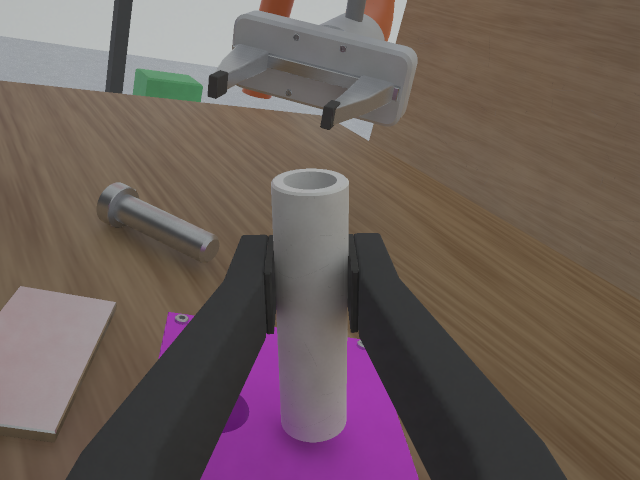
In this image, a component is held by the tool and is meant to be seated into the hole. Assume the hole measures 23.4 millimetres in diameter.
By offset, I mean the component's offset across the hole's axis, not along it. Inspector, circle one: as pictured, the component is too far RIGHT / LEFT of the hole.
Right
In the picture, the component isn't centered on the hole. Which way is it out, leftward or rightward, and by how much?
Rightward, 31.7 mm
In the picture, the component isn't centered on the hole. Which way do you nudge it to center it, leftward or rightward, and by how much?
Leftward, 31.7 mm
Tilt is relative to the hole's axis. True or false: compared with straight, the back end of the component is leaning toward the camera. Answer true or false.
true
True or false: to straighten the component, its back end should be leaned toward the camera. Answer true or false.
false
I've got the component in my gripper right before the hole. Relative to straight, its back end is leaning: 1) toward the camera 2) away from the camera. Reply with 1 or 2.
1
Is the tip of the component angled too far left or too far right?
Too far right
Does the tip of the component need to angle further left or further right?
Further left
